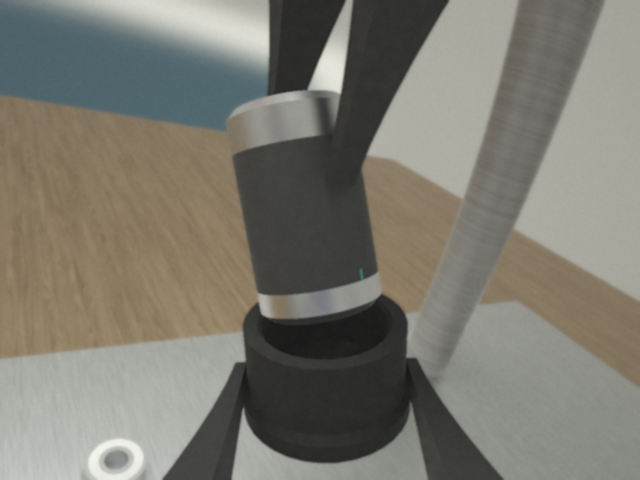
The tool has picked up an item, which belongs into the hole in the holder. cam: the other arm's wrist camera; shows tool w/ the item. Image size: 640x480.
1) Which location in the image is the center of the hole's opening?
(325, 319)
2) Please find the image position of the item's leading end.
(322, 308)
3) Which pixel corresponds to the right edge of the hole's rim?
(388, 317)
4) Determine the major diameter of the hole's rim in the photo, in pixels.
128 px
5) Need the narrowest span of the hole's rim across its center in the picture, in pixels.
67 px
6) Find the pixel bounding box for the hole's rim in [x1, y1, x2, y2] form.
[260, 289, 389, 356]
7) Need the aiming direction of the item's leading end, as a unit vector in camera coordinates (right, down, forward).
[0.17, 0.98, 0.09]
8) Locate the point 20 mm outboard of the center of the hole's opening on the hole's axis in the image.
(323, 238)
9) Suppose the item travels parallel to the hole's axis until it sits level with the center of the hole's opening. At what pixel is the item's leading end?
(322, 324)
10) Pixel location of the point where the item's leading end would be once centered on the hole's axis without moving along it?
(324, 302)
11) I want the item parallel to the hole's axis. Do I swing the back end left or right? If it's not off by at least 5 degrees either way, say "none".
right
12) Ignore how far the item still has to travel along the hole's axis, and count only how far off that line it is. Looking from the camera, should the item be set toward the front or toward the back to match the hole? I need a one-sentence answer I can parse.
It should be set toward the back.
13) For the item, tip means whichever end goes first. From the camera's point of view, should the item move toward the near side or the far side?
Toward the far side.
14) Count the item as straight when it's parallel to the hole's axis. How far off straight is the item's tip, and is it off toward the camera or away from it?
15°, toward the camera
